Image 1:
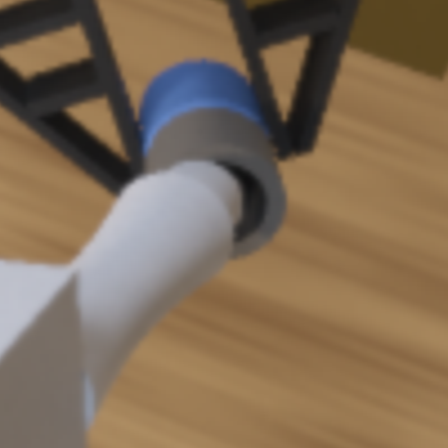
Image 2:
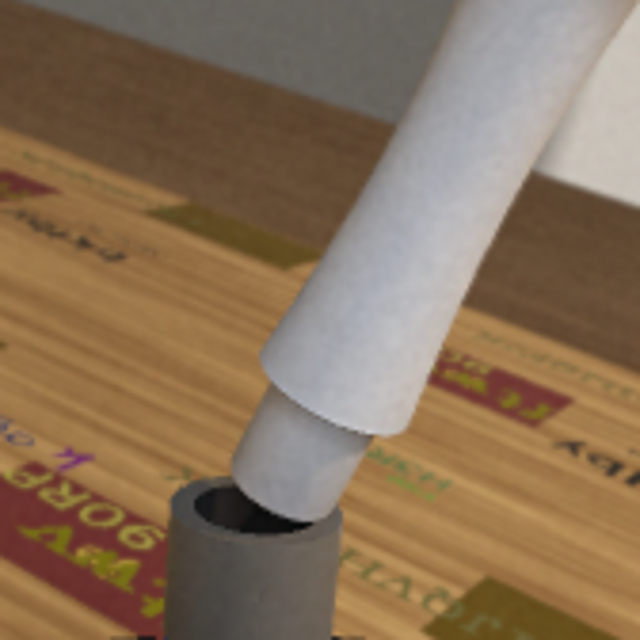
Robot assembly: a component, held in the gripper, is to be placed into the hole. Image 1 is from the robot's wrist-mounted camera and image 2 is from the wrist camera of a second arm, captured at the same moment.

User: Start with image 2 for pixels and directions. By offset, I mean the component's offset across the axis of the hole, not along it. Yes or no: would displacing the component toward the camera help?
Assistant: No
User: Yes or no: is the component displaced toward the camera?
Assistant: Yes
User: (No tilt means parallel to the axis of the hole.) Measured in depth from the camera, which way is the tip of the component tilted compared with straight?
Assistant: Away from the camera
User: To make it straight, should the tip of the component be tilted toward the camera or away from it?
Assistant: The tip should be tilted 7° toward the camera.
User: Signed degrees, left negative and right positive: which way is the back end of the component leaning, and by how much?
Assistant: +21°
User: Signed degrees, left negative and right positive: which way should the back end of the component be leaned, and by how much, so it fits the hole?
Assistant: -21°
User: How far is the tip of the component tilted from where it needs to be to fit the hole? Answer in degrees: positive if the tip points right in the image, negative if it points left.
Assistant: -21°
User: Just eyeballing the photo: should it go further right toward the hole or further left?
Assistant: It should go further left.
